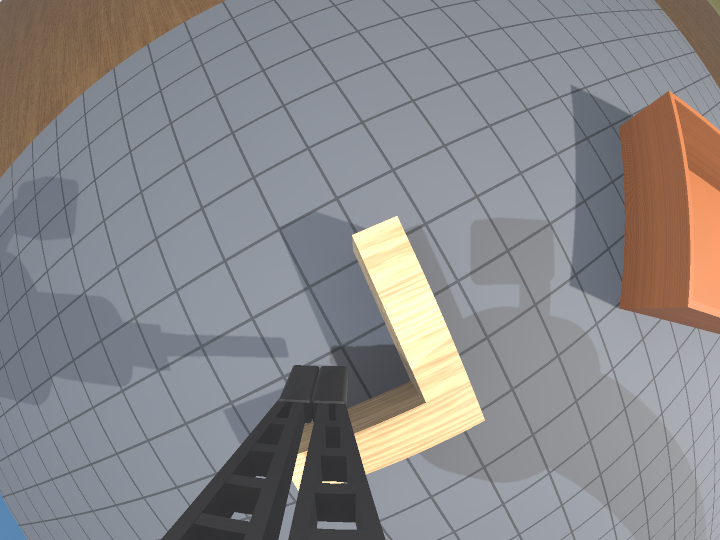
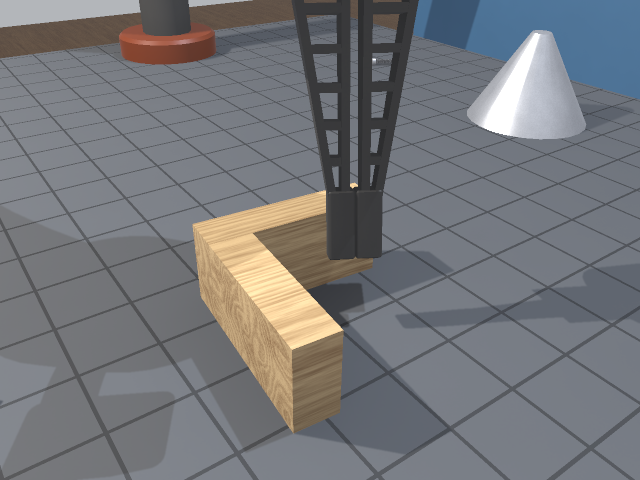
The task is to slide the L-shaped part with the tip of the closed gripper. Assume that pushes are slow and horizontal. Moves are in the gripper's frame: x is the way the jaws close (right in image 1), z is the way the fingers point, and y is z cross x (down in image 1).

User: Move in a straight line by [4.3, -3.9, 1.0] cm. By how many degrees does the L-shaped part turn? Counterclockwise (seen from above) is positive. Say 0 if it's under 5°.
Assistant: -30
